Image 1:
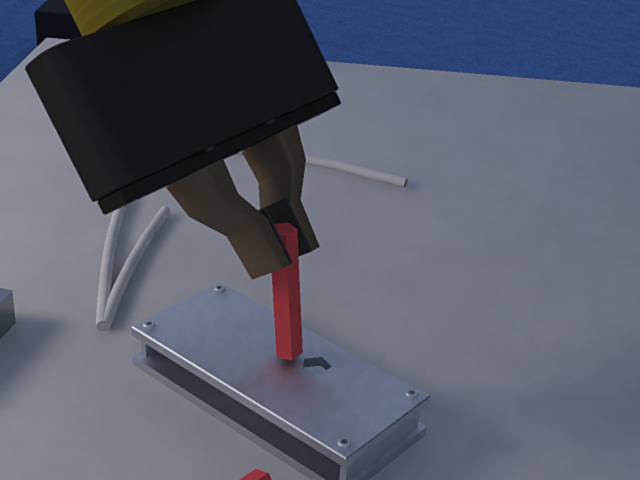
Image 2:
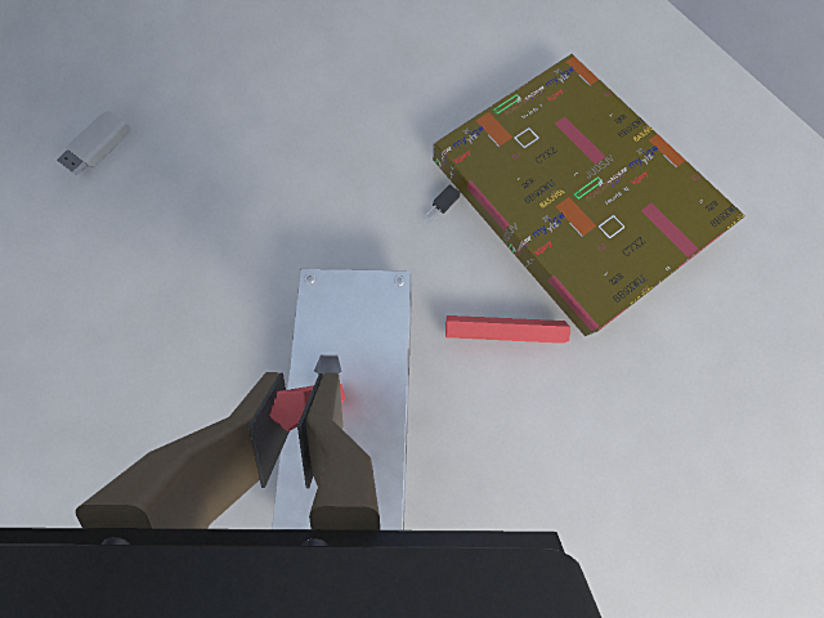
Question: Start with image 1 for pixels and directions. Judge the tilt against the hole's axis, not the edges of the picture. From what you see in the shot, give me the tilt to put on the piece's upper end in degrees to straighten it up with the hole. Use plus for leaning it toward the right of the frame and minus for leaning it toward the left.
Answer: 4.7°
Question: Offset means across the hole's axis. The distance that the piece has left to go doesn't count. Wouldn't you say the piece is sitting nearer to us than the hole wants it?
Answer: No
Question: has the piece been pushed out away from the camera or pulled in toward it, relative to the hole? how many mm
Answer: pushed out away from the camera, 4.9 mm
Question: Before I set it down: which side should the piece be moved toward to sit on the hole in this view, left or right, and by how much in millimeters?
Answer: Right, 11.6 millimeters
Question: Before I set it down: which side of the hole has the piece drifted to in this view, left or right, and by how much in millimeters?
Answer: Left, 11.6 millimeters
